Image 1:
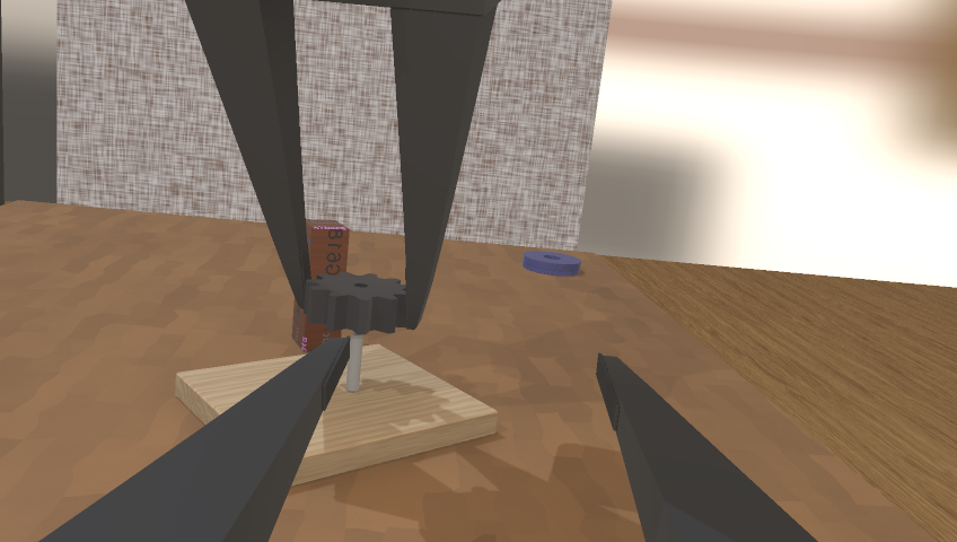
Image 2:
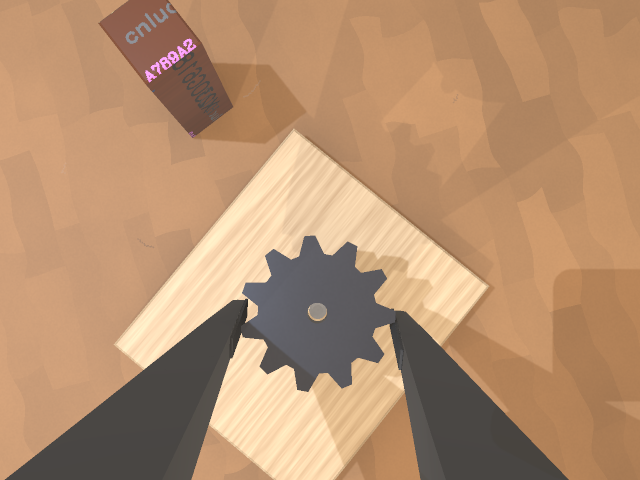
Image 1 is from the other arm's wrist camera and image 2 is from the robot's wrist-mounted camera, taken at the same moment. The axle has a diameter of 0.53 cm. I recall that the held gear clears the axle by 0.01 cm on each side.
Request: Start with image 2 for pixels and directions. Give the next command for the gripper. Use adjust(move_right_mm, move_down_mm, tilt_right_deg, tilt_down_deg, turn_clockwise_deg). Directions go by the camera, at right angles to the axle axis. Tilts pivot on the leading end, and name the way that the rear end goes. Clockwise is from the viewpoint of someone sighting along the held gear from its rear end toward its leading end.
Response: adjust(0.0, 0.0, 0, 0, 0)
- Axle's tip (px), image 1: (356, 334)
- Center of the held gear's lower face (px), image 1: (358, 317)
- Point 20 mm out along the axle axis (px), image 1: (361, 285)
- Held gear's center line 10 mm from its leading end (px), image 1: (360, 293)
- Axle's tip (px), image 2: (317, 310)
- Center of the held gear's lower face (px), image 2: (317, 311)
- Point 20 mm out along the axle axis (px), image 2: (317, 313)
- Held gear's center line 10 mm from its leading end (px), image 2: (317, 312)
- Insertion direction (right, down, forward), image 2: [0.00, 0.07, 1.00]
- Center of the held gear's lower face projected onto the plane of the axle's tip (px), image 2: (317, 310)
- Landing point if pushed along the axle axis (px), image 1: (356, 334)
